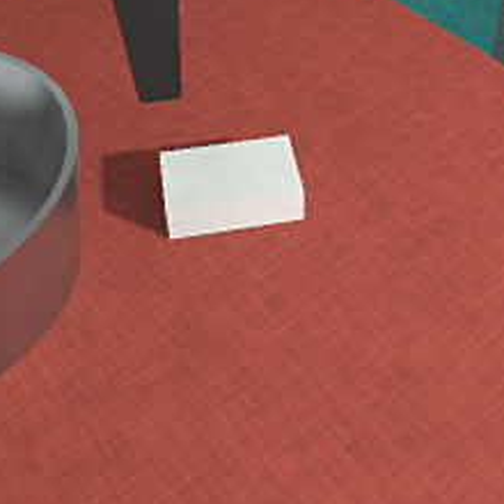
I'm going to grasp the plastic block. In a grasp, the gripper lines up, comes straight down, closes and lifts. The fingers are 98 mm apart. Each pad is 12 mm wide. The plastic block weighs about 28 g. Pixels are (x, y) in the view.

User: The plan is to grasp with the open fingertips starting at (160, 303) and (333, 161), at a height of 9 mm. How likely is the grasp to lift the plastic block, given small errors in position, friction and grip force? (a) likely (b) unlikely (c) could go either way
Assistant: b
